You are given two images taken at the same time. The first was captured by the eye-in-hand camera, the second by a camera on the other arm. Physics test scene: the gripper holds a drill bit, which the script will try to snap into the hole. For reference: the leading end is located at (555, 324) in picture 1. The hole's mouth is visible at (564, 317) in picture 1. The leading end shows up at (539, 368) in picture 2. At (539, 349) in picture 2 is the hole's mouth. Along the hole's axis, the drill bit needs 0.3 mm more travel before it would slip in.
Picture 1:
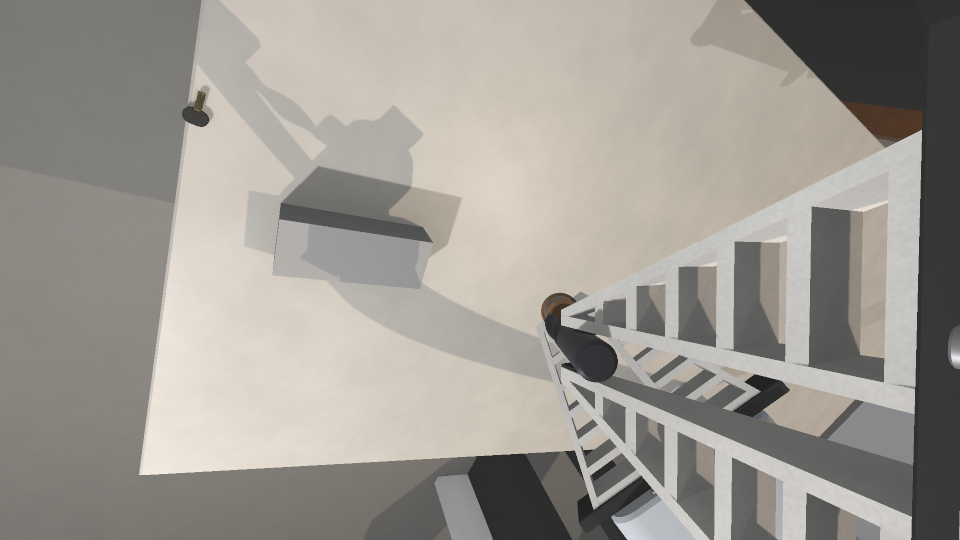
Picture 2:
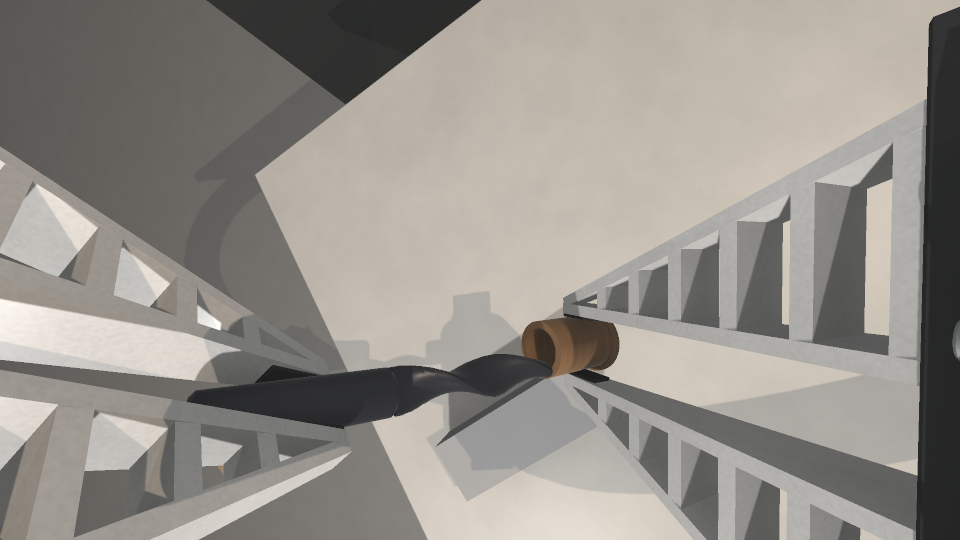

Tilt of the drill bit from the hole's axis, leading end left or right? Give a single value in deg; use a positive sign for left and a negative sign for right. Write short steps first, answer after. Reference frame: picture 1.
Leading end at (555, 324)
50 mm back along its center line: (573, 340)
If it were straight, that would be at (567, 344)
The difference has a component of 6.6 px right
At about 2.91 px/mm, that's 6.6 / 2.91 = 2.3 mm
Its rear end leans asin(2.3 / 50) = 3° that way, so its leading end points left
Answer: 3

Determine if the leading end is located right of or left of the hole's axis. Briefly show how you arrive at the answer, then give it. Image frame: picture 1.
Leading end at (555, 324), hole at (564, 317)
Gap along the axis ≈ 0.3 mm
Pushed straight in, it lands at (555, 323)
Its miss has a component of 9.3 px left
Scale that way ≈ 2.13 px/mm
Offset = 9.3 / 2.13 = 4.4 mm
Answer: Left

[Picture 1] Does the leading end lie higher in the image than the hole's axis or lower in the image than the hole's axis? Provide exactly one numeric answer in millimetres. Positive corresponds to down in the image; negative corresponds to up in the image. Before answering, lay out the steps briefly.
Leading end at (555, 324), hole at (564, 317)
Gap along the axis ≈ 0.3 mm
Pushed straight in, it lands at (555, 323)
Its miss has a component of 7.0 px down in the image
Scale that way ≈ 2.09 px/mm
Offset = 7.0 / 2.09 = 3.3 mm
Answer: 3.3

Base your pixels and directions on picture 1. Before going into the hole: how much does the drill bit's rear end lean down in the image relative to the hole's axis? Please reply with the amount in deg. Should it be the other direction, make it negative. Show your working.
Leading end at (555, 324)
50 mm back along its center line: (573, 340)
If it were straight, that would be at (567, 344)
The difference has a component of 3.8 px up in the image
At about 2.84 px/mm, that's 3.8 / 2.84 = 1.3 mm
Its rear end leans asin(1.3 / 50) = 1° that way, so its leading end points down in the image
Answer: -1
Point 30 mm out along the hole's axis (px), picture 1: (572, 326)
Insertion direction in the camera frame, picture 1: [0.11, -0.03, 0.99]
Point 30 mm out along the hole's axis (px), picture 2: (453, 366)
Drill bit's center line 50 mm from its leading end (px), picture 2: (377, 393)
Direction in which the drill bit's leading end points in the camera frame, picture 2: [0.82, 0.01, 0.57]
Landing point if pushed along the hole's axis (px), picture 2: (539, 368)
